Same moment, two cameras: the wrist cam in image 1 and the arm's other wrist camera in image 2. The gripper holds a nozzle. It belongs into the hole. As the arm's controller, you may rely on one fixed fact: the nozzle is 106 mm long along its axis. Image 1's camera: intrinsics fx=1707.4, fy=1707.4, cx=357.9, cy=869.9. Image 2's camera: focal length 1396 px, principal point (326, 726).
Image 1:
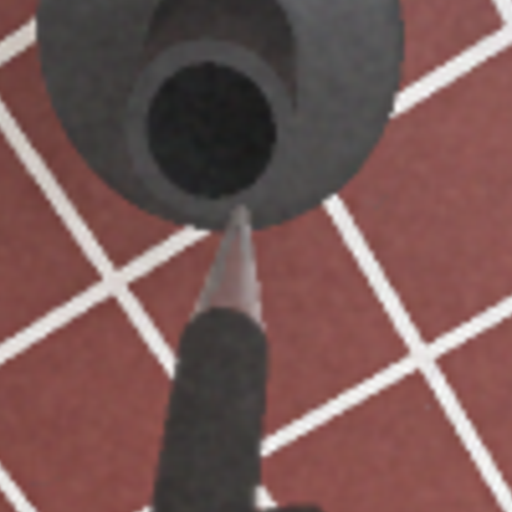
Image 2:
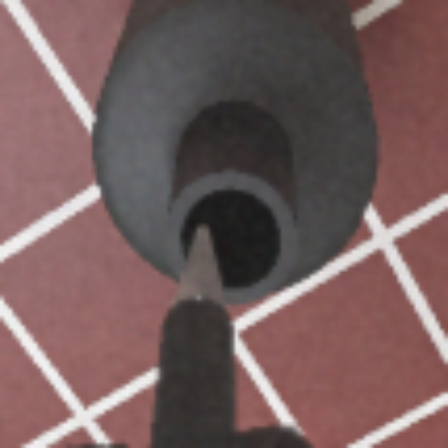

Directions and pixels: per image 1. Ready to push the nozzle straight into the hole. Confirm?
No. Shift the nozzle 4 mm left and 5 mm towards the camera. Then guide it straight in.
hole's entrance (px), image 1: (211, 132)
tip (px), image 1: (240, 212)
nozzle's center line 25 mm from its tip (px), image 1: (231, 291)
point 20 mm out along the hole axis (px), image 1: (205, 180)
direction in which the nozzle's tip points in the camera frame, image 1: [-0.01, -0.64, 0.77]
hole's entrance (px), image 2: (231, 240)
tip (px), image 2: (203, 231)
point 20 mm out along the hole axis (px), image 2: (228, 287)
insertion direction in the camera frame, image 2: [-0.03, -0.62, 0.79]
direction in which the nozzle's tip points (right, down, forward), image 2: [-0.06, -0.59, 0.80]
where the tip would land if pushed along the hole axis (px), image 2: (205, 203)
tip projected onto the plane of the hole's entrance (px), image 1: (243, 180)
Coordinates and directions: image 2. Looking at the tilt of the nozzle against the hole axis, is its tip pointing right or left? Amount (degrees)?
1 deg left
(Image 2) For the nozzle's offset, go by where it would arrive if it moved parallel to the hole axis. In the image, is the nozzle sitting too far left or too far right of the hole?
Left
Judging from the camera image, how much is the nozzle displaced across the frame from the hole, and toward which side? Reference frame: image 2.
4 mm toward the left
